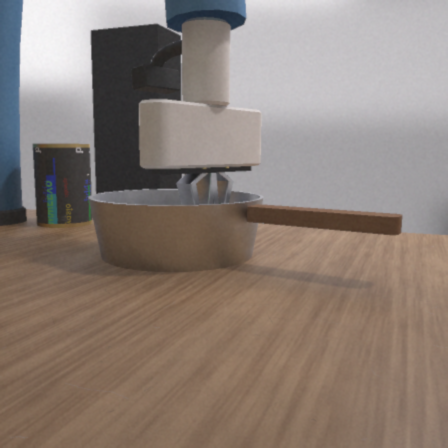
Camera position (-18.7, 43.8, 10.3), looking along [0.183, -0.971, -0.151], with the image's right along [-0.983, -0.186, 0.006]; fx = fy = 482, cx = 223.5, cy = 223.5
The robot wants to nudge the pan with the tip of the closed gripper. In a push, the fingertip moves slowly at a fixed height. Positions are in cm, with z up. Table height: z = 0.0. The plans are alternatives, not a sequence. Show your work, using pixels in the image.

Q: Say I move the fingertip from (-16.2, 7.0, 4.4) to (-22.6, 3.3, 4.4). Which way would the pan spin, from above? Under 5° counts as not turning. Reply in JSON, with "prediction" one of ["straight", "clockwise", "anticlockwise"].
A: Center of mass: (183, 234)
Path: (280, 227) to (362, 223)
Looking along the push, its line passes 12.4 cm right of the center of mass.
Pushing on the right turns it counterclockwise.
Answer: {"prediction": "anticlockwise"}

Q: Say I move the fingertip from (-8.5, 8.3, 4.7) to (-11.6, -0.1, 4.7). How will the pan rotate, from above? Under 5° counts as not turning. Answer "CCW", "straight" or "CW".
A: Center of mass: (183, 234)
Path: (179, 223) to (236, 211)
Looking along the push, its line passes 5.7 cm right of the center of mass.
Pushing on the right turns it counterclockwise.
Answer: CCW
